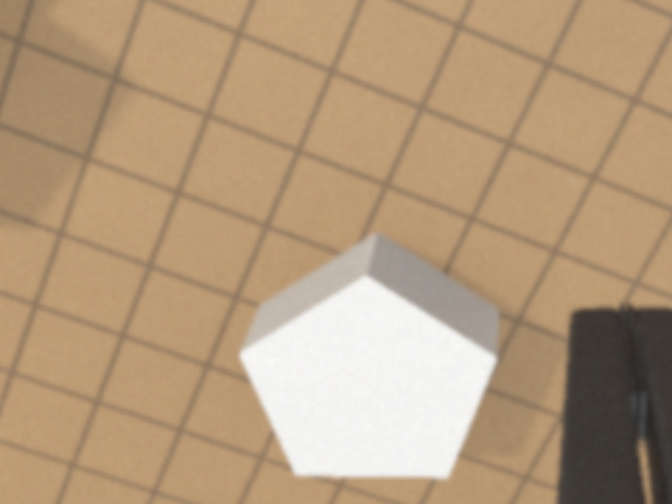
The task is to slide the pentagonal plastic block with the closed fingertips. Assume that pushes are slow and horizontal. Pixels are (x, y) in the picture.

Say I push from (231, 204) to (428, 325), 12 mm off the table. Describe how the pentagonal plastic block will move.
It slides, and turns clockwise by about 40° (seen from above).
